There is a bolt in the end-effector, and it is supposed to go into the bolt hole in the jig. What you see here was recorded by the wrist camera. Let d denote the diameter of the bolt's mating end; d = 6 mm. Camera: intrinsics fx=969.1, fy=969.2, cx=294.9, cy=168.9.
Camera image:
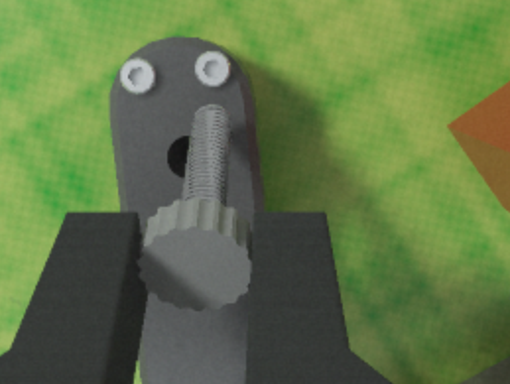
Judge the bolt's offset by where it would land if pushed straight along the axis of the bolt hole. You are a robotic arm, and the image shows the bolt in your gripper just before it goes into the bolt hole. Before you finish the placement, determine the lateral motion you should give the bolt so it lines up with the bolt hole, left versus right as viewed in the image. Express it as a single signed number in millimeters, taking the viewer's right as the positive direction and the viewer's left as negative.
-4 mm
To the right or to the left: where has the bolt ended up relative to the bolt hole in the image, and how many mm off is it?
To the right, 4 mm
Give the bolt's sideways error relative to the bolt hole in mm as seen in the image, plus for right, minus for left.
+4 mm
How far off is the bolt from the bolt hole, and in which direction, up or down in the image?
6 mm up
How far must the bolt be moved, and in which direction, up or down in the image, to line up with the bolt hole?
6 mm down
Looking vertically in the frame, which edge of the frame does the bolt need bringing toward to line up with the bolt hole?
The bottom edge
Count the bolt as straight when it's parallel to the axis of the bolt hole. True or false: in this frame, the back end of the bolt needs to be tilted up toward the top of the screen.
True
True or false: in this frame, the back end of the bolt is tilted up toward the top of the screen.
False
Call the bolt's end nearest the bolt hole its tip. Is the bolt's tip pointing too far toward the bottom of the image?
No
